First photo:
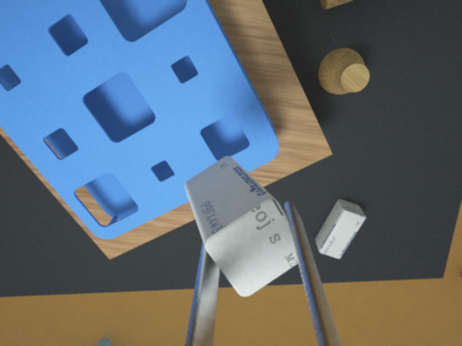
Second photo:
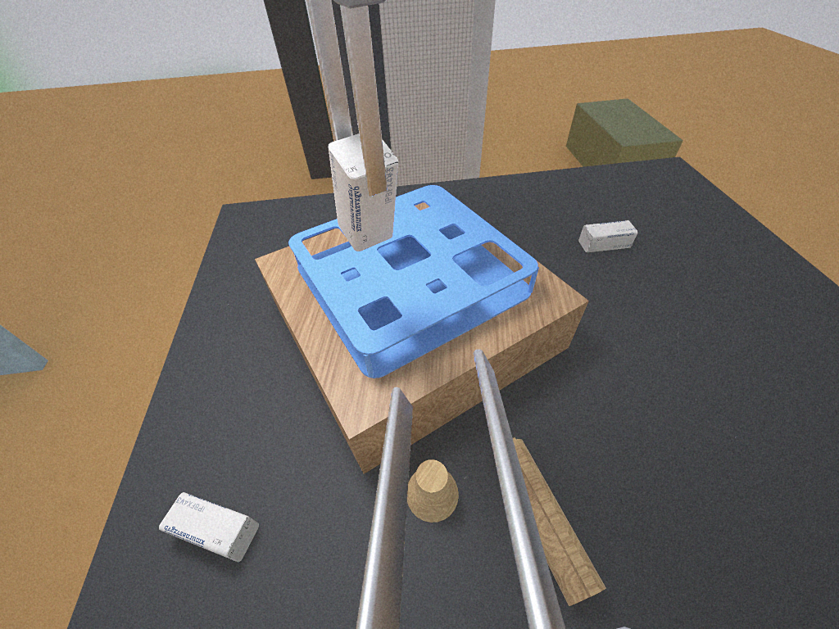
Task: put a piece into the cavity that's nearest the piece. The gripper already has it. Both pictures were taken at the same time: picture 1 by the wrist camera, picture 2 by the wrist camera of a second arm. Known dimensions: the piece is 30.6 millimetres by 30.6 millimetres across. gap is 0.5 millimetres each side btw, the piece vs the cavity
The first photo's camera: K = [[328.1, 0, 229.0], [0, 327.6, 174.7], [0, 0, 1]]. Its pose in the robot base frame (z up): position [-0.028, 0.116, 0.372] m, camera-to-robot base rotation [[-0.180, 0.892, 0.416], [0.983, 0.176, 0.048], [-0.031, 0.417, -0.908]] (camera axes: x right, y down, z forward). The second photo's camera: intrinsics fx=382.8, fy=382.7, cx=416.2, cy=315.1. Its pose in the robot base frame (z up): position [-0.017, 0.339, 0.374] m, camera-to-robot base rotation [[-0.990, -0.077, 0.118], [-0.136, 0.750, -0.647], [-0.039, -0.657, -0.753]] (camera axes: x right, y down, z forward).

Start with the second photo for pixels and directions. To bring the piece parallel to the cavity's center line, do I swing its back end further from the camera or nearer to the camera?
further

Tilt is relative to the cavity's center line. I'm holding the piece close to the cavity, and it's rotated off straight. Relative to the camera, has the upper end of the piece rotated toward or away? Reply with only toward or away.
toward
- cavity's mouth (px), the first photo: [225, 138]
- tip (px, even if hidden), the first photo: [220, 190]
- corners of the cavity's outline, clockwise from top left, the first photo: [198, 131], [232, 112], [251, 145], [217, 163]
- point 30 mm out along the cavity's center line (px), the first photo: [223, 151]
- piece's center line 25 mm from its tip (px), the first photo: [230, 207]
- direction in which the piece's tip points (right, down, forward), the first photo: [-0.24, -0.29, 0.93]
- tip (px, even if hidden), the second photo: [365, 229]
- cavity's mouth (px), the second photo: [379, 312]
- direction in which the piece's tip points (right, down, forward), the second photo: [-0.10, 0.44, 0.89]
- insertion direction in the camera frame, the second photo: [0.04, 0.66, 0.75]
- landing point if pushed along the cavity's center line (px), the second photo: [379, 313]
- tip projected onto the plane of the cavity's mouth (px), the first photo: [226, 138]

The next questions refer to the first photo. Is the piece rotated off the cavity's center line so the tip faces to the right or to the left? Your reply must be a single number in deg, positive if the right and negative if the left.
-14

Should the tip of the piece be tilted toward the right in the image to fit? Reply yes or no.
yes
